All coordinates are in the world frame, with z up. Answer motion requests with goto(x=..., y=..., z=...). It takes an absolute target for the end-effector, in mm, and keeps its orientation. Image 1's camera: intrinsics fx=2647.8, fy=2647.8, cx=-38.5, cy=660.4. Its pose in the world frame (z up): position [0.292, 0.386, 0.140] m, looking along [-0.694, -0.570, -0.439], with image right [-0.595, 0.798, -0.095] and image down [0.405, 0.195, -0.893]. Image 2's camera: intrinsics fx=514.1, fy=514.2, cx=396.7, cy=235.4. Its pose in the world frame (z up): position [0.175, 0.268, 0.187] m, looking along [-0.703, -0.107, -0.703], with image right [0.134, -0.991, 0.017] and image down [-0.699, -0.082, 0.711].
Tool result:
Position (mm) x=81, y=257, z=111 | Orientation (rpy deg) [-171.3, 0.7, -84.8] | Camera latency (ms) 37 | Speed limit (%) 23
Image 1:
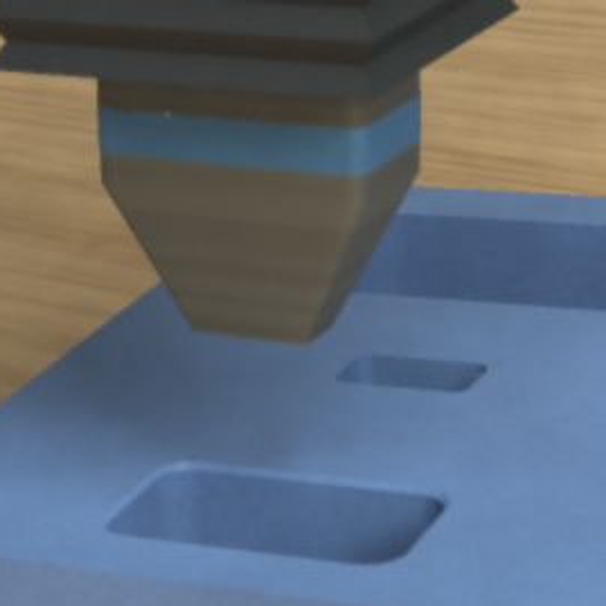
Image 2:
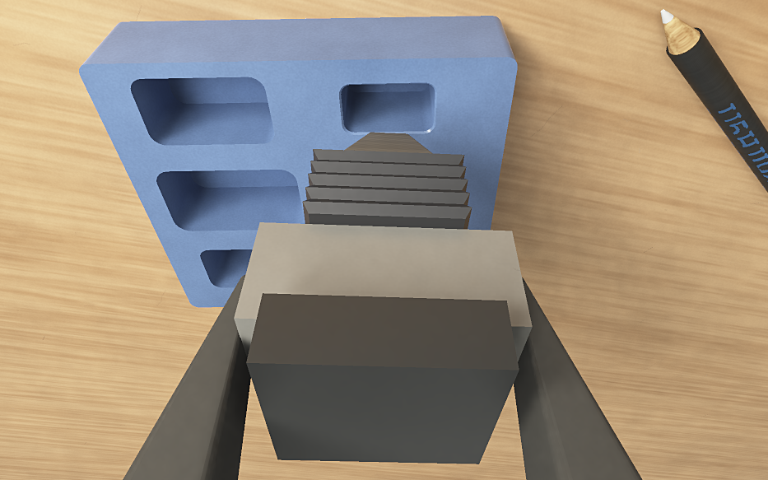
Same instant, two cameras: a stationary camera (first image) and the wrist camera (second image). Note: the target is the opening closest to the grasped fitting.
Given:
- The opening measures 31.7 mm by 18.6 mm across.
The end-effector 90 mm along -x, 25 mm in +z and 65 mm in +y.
goto(x=-9, y=322, z=136)
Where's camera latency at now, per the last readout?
37 ms
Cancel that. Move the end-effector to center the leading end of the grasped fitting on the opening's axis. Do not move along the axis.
goto(x=80, y=257, z=111)
